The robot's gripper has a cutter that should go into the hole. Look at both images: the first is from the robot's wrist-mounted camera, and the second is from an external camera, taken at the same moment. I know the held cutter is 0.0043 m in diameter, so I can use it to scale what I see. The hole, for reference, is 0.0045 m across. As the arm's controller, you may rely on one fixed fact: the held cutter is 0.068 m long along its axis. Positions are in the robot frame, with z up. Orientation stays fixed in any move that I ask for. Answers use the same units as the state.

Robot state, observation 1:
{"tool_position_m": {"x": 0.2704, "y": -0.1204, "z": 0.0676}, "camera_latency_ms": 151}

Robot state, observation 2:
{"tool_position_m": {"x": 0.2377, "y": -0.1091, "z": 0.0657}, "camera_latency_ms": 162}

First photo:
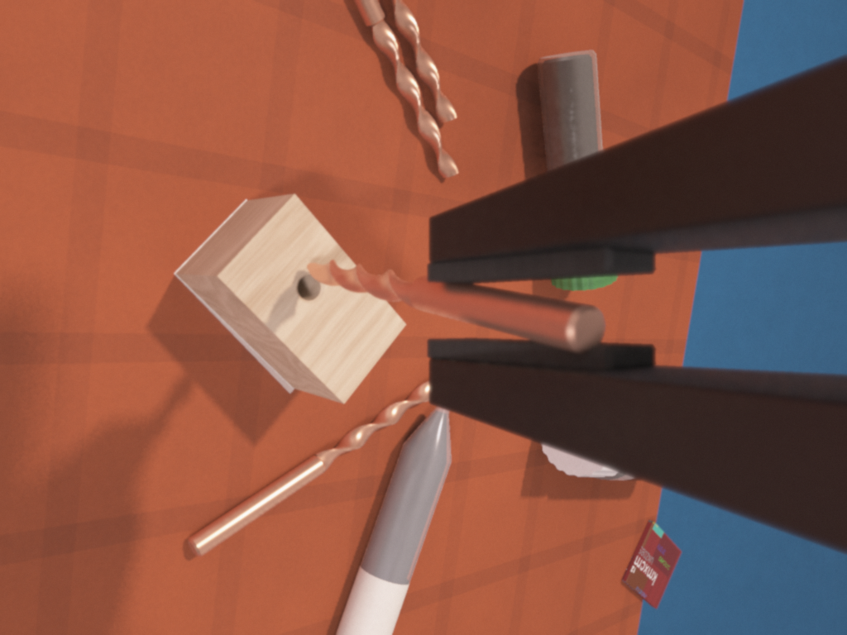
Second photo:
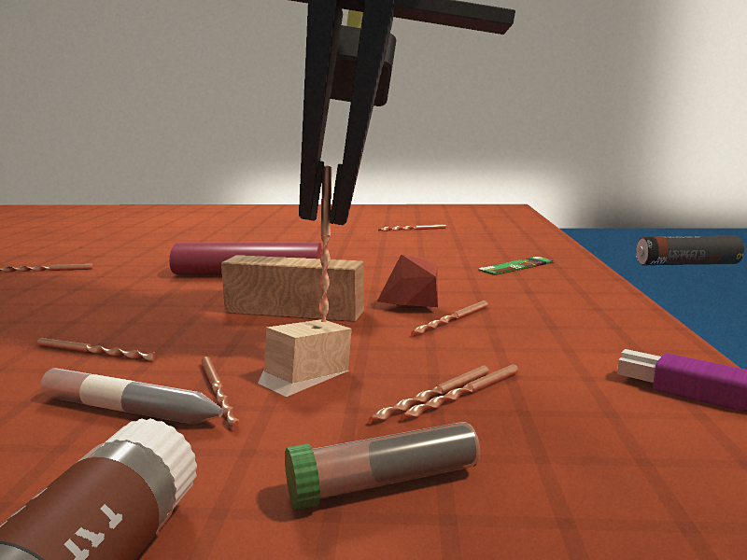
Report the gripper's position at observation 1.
{"x": 0.2704, "y": -0.1204, "z": 0.0676}
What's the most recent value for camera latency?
162 ms
